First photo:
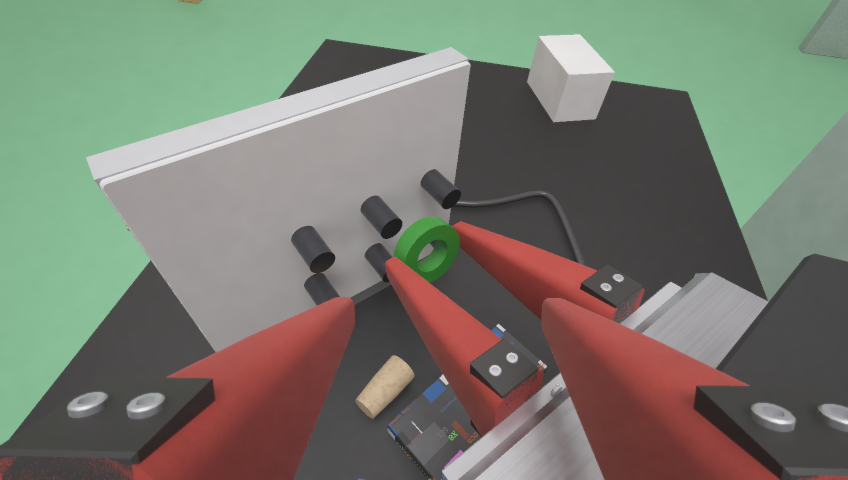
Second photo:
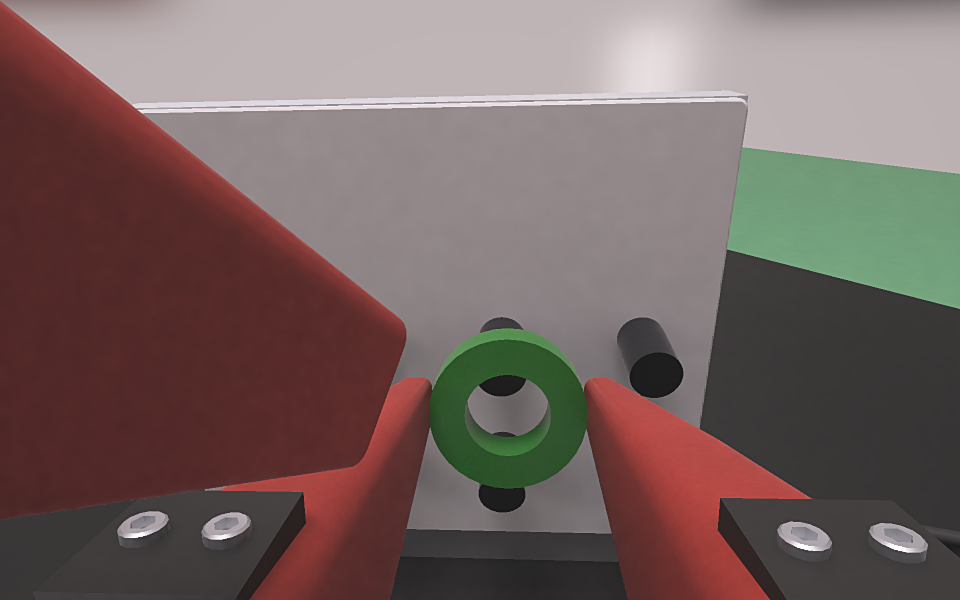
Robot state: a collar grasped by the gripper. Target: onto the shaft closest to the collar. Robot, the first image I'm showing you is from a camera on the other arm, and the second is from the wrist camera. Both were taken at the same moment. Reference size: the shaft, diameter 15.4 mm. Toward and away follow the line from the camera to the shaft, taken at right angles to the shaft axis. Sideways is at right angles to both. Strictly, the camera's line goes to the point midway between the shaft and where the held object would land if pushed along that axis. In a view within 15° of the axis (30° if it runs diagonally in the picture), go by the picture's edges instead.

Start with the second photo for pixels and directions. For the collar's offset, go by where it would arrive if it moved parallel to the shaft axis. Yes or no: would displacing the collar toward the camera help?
No
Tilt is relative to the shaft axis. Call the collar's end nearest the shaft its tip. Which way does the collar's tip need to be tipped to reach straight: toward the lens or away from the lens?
Toward the lens, by 11.9°.
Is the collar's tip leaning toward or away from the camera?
It's leaning away from the camera.
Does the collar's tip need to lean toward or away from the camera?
It needs to lean toward the camera.
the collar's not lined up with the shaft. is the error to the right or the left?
to the right
